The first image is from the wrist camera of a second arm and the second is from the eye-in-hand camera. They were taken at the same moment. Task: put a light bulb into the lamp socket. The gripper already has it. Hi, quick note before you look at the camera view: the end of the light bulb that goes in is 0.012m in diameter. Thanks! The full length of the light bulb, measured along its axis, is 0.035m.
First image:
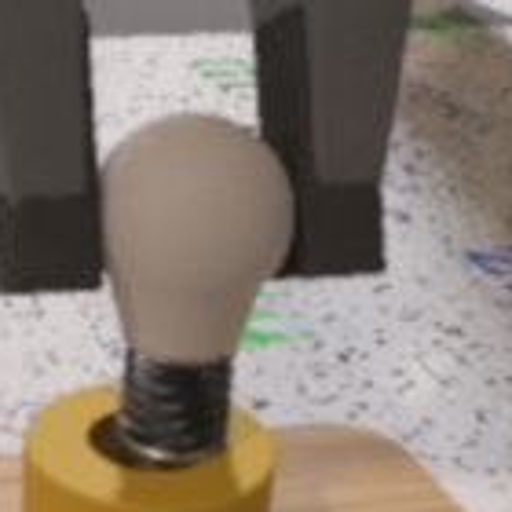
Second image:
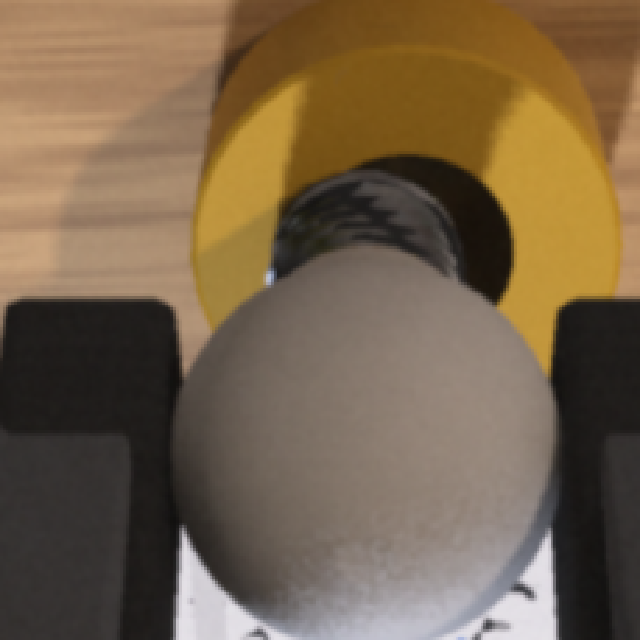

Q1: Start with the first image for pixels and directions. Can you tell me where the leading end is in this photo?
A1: (172, 435)
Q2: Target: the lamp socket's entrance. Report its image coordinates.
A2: (149, 438)
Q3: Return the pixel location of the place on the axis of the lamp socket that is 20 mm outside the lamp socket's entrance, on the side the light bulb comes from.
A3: (162, 263)
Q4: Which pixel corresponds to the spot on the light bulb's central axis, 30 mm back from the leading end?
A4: (193, 164)
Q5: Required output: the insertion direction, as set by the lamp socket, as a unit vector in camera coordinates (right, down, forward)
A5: [-0.03, 0.91, 0.41]
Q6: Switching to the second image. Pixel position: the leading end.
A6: (366, 257)
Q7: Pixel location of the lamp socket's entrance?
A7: (406, 255)
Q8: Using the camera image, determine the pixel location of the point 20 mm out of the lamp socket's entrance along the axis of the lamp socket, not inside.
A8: (412, 409)
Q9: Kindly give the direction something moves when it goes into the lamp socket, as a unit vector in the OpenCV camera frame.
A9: [0.00, -0.49, 0.87]
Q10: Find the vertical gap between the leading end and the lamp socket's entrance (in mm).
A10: 0.1 mm
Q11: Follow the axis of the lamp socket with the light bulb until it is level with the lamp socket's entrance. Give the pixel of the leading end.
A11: (366, 256)
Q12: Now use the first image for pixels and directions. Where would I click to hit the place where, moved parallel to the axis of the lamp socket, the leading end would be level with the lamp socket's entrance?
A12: (172, 436)
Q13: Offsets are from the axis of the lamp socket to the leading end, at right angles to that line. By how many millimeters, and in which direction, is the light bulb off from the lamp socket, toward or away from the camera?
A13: 0.8 mm away from the camera
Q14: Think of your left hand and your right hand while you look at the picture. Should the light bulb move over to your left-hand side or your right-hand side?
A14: It should move over to the left-hand side.
